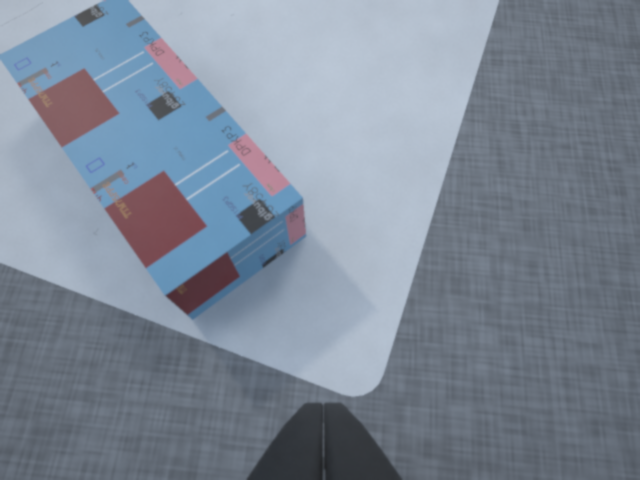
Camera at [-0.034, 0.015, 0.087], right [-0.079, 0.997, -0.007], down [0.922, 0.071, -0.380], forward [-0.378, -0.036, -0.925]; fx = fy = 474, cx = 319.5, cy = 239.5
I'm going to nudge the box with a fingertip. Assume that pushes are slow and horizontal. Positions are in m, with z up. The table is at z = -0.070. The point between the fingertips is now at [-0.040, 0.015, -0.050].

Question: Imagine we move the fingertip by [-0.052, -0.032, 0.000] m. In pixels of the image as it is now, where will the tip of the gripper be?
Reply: [234, 228]

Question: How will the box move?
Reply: It slides along with almost no turn.

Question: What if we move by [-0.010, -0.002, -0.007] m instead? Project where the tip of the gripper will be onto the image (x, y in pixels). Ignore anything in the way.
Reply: [318, 375]
